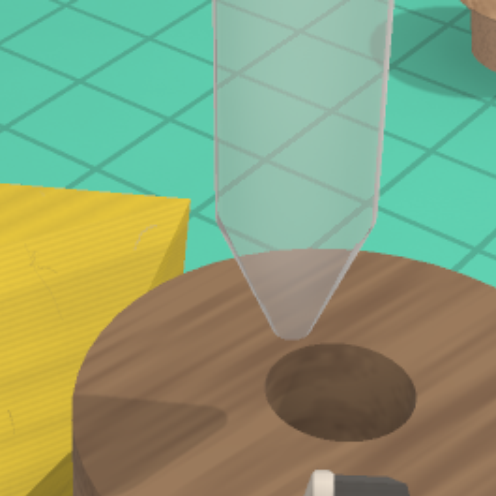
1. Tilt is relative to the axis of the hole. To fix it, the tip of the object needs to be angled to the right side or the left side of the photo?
It needs to be angled to the left side.
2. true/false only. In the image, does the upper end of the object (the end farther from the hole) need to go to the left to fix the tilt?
false
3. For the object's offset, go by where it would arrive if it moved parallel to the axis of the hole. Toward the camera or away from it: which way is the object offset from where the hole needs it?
Toward
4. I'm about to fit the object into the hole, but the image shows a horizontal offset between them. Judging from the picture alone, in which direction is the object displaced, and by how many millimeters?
Left, 6 mm.
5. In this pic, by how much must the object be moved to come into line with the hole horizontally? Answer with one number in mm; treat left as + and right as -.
-6 mm
